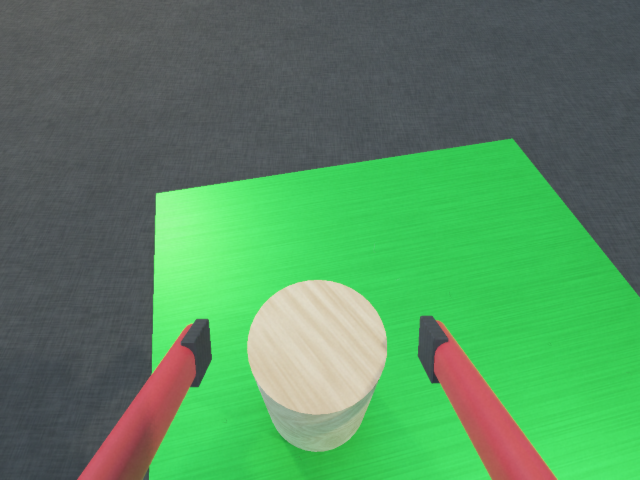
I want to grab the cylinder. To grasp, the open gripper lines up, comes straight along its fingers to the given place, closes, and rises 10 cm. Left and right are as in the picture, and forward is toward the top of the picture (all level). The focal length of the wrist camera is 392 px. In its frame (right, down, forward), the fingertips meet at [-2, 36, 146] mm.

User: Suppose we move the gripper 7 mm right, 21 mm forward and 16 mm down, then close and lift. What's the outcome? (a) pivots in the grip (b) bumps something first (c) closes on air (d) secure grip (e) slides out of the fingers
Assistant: d

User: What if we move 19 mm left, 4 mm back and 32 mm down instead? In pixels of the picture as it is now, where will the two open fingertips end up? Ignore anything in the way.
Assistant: [180, 377] and [359, 375]
